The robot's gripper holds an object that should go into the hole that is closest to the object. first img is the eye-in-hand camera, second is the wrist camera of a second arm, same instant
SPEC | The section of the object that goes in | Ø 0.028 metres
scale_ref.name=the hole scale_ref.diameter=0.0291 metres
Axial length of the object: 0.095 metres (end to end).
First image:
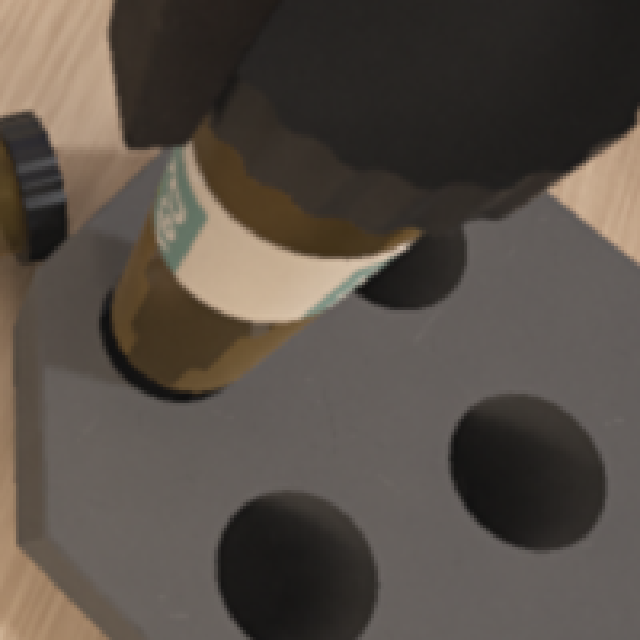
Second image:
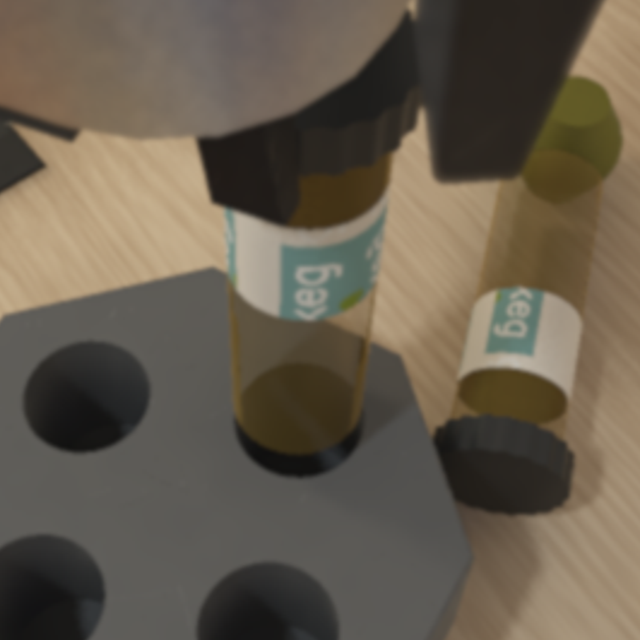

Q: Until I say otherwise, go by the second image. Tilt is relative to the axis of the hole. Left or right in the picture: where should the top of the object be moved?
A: Left
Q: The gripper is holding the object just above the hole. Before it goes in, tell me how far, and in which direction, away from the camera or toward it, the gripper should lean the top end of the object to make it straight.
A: 5 degrees, toward the camera
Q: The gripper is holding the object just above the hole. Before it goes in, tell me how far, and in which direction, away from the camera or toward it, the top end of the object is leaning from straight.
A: 5 degrees, away from the camera
